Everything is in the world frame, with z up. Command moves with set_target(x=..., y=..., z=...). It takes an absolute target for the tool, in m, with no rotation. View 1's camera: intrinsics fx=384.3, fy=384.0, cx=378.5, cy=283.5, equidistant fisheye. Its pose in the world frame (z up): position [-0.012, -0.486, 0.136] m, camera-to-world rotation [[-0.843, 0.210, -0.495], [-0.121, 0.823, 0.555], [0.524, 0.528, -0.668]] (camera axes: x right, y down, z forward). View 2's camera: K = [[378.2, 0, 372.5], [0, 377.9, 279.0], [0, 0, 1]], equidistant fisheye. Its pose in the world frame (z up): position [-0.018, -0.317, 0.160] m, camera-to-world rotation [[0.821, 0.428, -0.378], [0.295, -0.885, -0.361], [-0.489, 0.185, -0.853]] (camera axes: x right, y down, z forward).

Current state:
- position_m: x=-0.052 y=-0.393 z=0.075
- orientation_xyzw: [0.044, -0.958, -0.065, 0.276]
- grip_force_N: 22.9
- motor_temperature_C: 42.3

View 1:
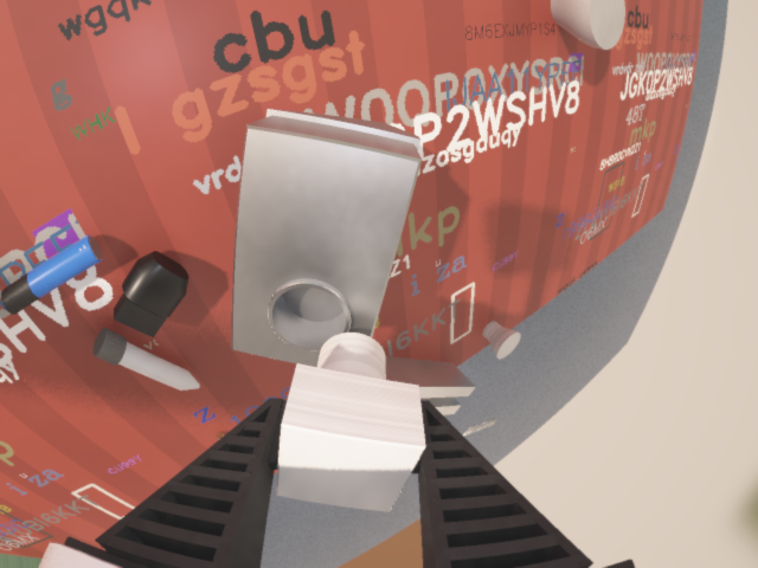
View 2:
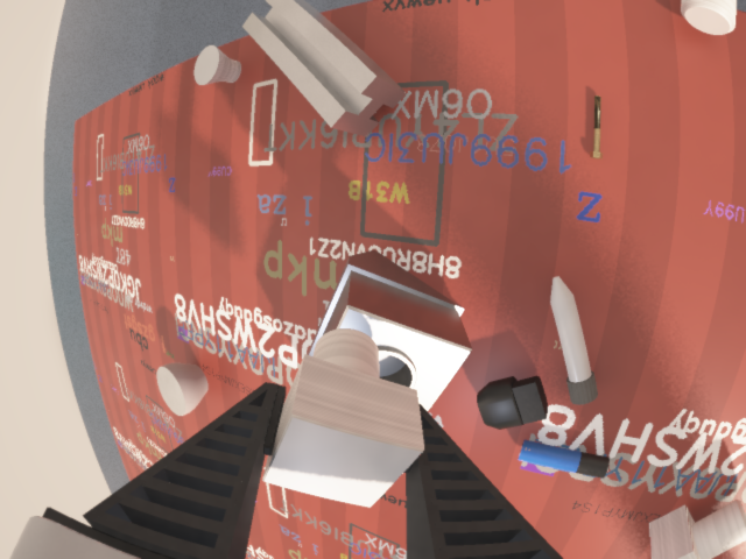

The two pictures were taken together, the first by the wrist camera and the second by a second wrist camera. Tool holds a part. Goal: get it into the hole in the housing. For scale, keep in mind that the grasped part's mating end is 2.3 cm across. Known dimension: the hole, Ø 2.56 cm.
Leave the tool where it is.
set_target(x=-0.052, y=-0.393, z=0.075)
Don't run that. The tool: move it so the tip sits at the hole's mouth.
set_target(x=-0.040, y=-0.405, z=0.063)
